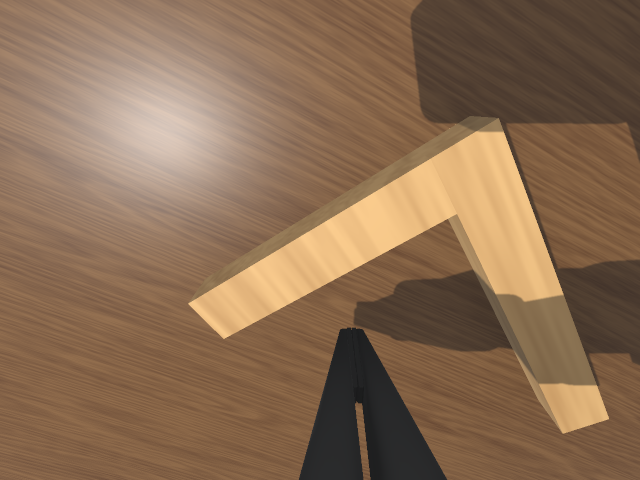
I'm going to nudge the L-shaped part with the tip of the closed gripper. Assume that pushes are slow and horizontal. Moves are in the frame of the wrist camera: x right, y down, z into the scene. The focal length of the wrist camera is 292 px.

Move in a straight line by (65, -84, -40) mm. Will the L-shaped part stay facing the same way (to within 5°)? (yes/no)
no
